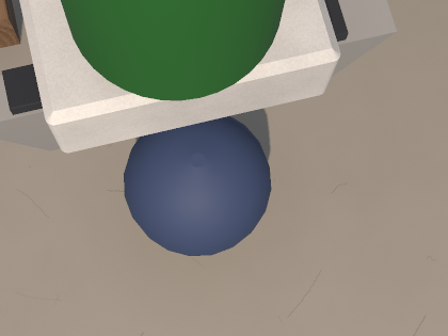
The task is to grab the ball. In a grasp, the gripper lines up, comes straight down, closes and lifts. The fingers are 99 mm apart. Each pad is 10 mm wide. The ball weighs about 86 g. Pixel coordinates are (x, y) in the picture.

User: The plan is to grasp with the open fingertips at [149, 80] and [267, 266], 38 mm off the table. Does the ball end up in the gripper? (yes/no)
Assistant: yes
